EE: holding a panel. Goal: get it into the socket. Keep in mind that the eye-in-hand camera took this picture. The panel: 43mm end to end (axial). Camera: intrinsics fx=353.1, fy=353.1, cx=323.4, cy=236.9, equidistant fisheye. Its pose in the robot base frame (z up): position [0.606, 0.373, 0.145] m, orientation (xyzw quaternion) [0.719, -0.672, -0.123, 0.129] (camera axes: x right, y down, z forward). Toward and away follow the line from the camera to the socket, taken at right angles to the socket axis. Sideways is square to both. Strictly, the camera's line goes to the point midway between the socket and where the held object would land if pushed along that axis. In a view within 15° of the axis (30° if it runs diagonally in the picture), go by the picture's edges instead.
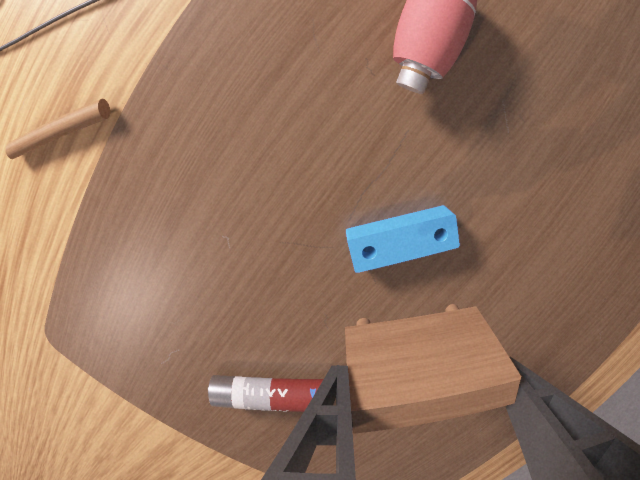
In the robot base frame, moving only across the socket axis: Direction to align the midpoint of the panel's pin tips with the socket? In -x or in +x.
+x
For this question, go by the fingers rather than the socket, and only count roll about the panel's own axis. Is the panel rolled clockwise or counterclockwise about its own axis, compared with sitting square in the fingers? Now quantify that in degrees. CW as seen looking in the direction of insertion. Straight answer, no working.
counterclockwise, 9°
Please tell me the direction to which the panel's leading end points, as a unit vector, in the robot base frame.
[-0.01, -0.02, -1.00]
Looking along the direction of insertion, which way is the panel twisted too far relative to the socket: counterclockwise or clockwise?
clockwise
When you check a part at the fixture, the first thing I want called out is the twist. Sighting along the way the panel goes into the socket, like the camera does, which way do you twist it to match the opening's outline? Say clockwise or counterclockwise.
counterclockwise
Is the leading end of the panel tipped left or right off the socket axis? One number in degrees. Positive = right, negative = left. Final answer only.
1
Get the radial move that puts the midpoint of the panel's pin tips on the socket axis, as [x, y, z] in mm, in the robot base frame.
[13.4, -3.9, 0.0]
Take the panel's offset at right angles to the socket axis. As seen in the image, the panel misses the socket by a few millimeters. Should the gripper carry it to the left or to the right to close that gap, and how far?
To the right, 10.3 mm
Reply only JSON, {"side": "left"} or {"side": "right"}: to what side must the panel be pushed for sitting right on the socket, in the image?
{"side": "right"}
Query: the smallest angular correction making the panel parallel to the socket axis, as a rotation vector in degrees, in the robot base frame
[1, -1, 0]
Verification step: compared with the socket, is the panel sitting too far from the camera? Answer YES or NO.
YES
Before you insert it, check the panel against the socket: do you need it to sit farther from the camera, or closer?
Closer
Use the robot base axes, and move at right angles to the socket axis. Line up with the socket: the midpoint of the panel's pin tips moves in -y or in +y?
-y
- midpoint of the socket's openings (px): [405, 243]
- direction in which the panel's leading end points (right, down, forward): [0.02, -0.34, 0.94]
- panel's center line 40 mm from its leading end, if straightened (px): [438, 402]
